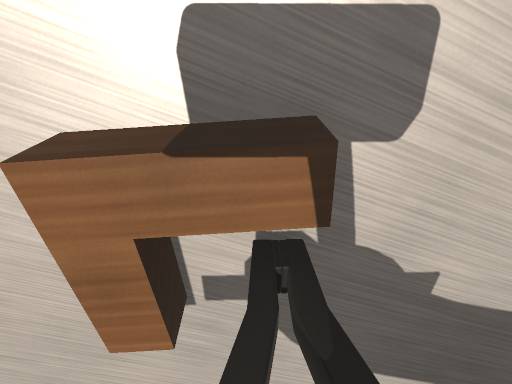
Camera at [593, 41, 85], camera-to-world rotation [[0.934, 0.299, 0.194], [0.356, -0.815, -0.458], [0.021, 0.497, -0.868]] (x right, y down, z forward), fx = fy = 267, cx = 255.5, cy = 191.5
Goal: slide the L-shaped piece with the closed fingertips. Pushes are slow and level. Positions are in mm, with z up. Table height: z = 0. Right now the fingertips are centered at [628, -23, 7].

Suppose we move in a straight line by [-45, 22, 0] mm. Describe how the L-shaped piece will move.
It slides, and turns counterclockwise by about 25° (seen from above).

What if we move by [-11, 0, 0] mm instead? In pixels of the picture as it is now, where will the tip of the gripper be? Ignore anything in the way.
[250, 244]
